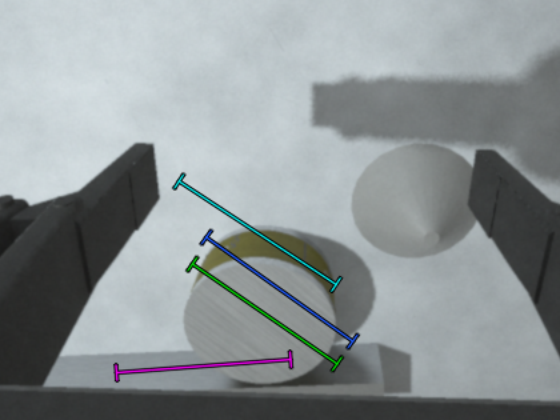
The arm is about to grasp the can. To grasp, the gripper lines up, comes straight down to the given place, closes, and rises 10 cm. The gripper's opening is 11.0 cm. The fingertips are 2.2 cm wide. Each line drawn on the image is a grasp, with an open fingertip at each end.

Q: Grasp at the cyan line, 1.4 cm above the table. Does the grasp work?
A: No.
